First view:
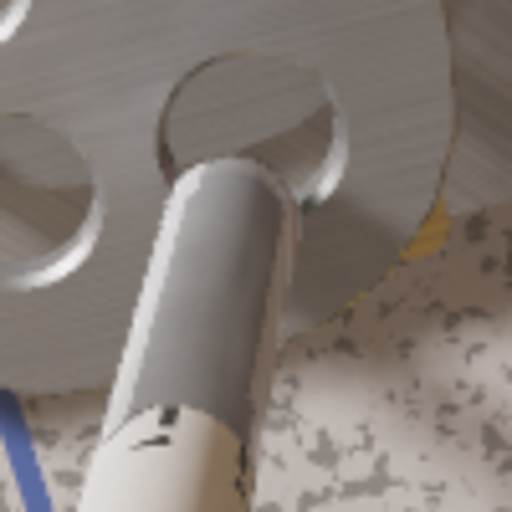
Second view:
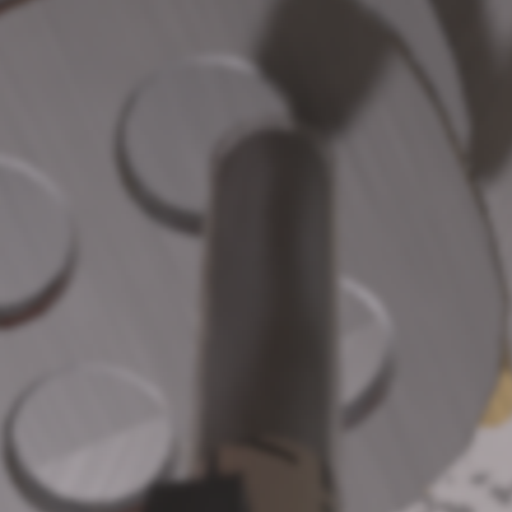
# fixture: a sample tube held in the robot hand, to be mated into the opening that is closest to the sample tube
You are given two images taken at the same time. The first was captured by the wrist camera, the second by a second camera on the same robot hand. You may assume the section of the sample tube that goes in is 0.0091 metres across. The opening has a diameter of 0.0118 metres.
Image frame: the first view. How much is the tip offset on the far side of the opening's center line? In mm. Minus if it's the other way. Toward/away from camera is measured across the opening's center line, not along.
+4
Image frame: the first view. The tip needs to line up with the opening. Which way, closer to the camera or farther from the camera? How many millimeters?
Closer, 4 mm
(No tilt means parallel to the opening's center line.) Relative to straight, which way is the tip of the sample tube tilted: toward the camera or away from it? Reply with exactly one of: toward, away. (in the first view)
away
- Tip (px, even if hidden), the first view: (233, 216)
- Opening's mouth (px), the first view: (252, 140)
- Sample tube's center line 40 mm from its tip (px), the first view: (177, 460)
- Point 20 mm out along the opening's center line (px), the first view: (264, 259)
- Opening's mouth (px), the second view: (208, 147)
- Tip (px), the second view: (273, 169)
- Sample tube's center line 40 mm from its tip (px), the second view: (263, 478)
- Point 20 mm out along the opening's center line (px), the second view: (207, 251)
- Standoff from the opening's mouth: 3 mm
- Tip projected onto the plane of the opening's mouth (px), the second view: (272, 155)
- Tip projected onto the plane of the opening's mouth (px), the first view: (232, 200)
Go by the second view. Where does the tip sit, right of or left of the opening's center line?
Right
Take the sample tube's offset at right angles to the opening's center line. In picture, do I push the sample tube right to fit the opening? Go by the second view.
No
